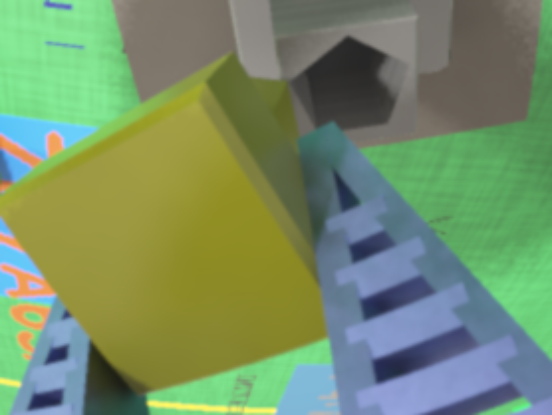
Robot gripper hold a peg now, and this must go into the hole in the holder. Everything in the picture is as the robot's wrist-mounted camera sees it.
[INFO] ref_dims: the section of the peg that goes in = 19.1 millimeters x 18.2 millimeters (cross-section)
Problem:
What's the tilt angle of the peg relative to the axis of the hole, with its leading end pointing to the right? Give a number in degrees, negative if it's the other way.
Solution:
9
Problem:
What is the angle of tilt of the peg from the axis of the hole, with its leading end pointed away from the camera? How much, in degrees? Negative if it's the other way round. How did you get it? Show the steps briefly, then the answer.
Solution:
Leading end at [246, 124]
30 mm back along its center line: [196, 212]
If it were straight, that would be at [251, 275]
The difference has a component of 55.8 px nearer to the camera
At about 5.5 px/mm, that's 55.8 / 5.5 = 10.1 mm
Its rear end leans asin(10.1 / 30) = 20° that way, so its leading end points further from the camera
So: 20
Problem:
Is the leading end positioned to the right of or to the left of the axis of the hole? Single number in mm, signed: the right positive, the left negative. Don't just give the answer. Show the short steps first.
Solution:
Leading end at [246, 124], hole at [351, 89]
Gap along the axis ≈ 3.9 mm
Pushed straight in, it lands at [245, 110]
Its miss has a component of 107.7 px to the left
Scale that way ≈ 6.07 px/mm
Offset = 107.7 / 6.07 = 17.7 mm
So: -17.7
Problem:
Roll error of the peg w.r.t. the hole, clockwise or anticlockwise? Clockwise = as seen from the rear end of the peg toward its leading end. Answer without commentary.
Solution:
Anticlockwise
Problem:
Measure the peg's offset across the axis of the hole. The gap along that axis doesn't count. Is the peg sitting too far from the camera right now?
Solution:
Yes
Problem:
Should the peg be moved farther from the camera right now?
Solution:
No
